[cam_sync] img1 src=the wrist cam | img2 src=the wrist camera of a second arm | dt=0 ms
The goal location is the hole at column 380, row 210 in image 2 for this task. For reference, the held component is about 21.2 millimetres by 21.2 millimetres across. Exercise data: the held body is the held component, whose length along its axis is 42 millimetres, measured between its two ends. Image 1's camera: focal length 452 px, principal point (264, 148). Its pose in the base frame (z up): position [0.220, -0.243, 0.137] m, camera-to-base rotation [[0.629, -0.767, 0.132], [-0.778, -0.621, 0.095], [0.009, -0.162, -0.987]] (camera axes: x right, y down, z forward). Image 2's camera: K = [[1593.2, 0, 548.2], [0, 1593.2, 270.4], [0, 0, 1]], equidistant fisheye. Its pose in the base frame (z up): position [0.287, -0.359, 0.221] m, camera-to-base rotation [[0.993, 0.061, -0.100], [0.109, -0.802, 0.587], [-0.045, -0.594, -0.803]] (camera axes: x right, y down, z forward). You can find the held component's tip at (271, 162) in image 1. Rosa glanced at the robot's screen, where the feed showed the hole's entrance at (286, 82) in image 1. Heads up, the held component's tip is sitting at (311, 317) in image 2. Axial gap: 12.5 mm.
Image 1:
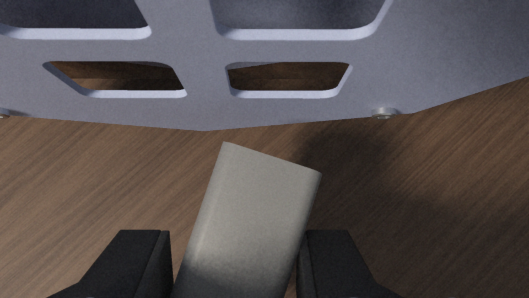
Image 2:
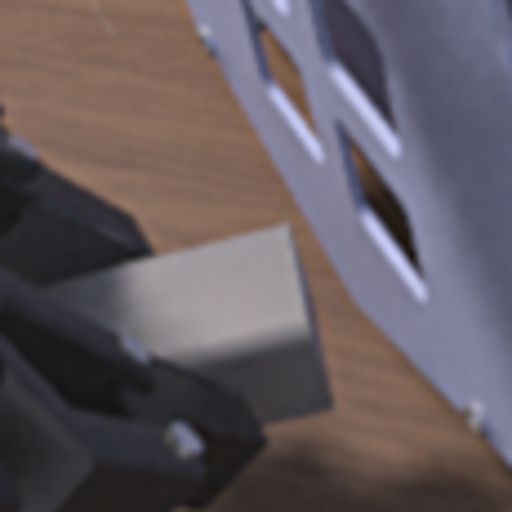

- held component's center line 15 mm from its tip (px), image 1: (250, 228)
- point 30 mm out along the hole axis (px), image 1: (287, 248)
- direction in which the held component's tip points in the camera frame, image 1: [0.31, -0.94, 0.14]
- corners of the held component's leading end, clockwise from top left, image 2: (285, 215), (313, 302), (337, 417), (310, 334)
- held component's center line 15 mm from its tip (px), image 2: (210, 343)
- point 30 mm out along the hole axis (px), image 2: (181, 314)
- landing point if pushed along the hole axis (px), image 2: (388, 277)
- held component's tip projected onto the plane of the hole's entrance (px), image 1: (271, 106)
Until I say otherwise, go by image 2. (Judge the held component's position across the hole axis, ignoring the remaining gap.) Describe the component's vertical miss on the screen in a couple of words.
Too far down
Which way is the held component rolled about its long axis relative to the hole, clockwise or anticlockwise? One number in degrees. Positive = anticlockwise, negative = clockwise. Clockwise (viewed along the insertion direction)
+0.5
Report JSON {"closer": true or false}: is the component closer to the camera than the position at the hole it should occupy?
{"closer": false}
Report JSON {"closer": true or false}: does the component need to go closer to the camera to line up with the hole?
{"closer": true}
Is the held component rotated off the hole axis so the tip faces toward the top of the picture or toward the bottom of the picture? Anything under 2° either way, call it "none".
down
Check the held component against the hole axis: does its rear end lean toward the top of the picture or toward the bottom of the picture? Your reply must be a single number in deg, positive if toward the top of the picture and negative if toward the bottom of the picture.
+13.7
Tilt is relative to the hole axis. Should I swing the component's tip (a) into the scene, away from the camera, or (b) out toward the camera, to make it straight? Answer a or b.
a
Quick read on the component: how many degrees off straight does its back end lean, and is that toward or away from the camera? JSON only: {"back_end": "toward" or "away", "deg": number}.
{"back_end": "away", "deg": 12.0}
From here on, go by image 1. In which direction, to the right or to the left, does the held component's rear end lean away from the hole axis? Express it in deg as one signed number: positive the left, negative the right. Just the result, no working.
+18.2
